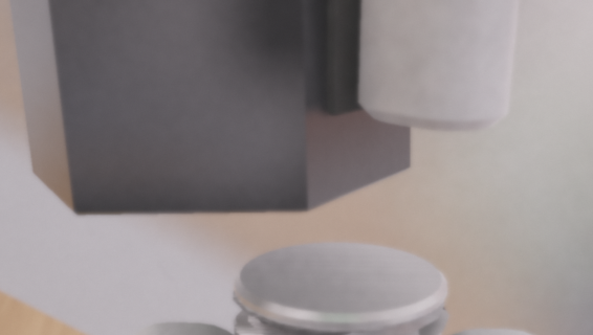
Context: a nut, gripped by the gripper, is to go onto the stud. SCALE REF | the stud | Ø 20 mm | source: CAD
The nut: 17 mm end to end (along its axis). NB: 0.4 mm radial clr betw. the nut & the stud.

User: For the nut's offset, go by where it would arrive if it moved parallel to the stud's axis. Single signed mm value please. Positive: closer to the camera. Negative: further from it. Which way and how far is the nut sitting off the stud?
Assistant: -10.0
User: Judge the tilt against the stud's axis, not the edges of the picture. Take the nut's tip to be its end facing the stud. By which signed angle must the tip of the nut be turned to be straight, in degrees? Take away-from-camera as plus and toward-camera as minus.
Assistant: +2°
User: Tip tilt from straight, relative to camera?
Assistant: 2° toward the camera.
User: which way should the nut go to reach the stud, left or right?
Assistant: right
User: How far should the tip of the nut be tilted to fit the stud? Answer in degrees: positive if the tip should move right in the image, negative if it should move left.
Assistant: -2°
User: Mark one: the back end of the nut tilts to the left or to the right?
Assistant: left
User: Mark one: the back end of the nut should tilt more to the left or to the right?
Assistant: right
